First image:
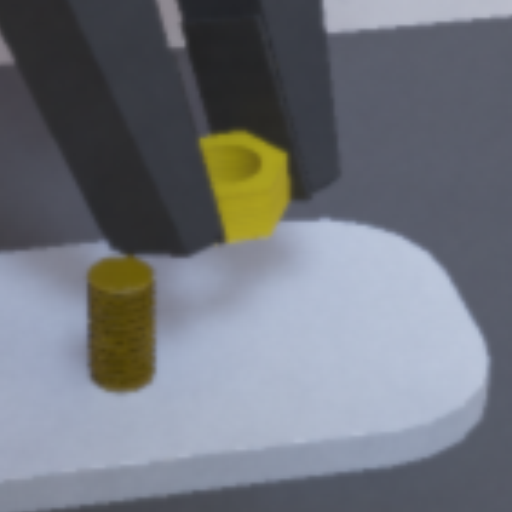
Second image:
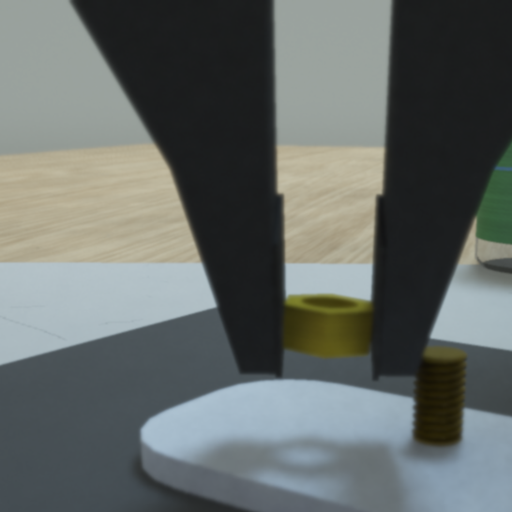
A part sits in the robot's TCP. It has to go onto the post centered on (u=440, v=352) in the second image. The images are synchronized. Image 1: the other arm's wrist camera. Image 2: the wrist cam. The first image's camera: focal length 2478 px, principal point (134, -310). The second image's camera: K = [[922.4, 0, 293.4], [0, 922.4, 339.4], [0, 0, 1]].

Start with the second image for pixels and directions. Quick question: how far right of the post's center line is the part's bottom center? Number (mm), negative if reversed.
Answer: -12.8
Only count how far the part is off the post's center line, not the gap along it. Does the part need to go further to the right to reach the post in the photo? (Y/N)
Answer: Y
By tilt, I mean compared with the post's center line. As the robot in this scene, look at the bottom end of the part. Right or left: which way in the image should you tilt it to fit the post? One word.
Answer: right
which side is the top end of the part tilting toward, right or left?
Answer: right
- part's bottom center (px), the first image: (227, 213)
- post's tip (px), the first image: (120, 272)
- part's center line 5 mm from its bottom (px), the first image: (225, 164)
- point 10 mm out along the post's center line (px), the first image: (119, 168)
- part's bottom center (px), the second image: (326, 346)
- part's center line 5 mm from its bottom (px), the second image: (329, 303)
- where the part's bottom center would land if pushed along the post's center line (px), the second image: (326, 350)
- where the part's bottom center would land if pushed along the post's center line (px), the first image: (227, 217)
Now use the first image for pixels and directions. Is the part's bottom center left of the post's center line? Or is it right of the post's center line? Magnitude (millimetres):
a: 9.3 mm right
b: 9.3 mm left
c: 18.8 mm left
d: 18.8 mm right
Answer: a
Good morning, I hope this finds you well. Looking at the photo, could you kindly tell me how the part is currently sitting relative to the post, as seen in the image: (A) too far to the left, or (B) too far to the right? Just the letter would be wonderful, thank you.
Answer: B
